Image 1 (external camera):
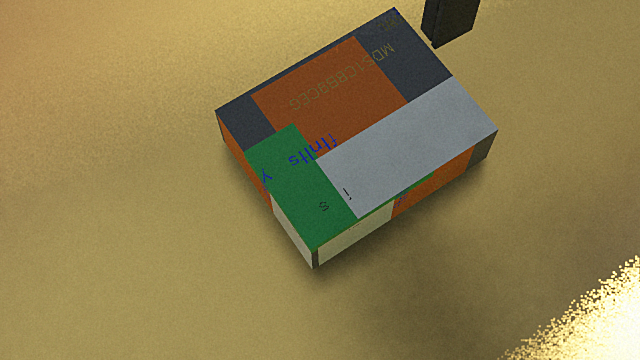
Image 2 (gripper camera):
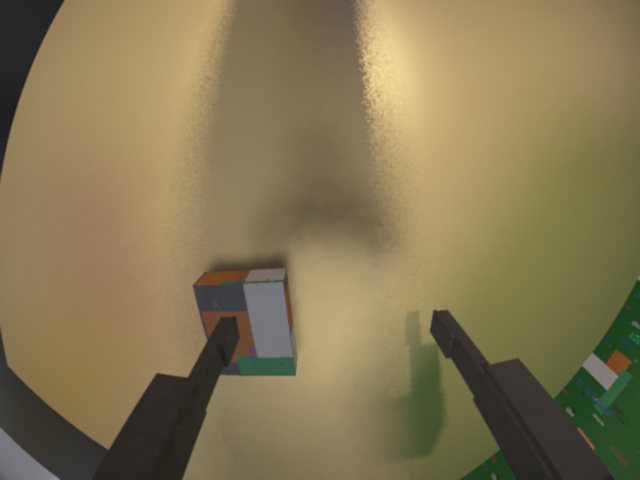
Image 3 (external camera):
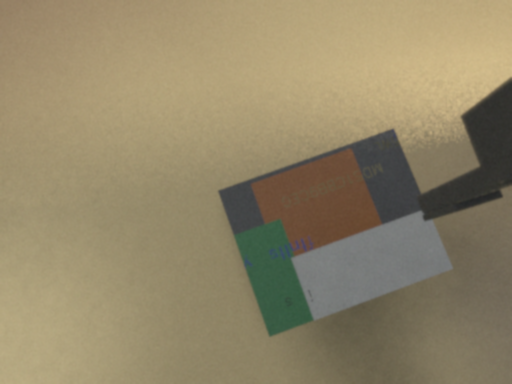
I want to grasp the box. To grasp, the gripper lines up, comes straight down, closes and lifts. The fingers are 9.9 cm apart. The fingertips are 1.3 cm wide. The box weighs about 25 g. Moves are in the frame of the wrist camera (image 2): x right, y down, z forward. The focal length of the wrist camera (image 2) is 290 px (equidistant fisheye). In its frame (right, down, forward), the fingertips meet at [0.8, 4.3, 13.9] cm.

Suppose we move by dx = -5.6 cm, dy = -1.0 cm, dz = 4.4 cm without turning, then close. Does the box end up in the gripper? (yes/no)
yes

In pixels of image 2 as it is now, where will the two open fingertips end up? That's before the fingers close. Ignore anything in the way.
[179, 289] and [322, 290]

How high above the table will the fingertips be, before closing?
1.1 cm
